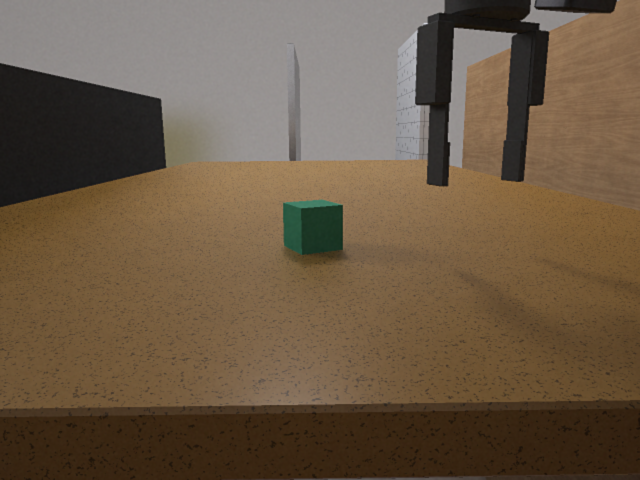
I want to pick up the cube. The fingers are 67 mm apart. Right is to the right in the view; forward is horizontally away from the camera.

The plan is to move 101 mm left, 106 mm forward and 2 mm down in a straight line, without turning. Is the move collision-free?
Yes
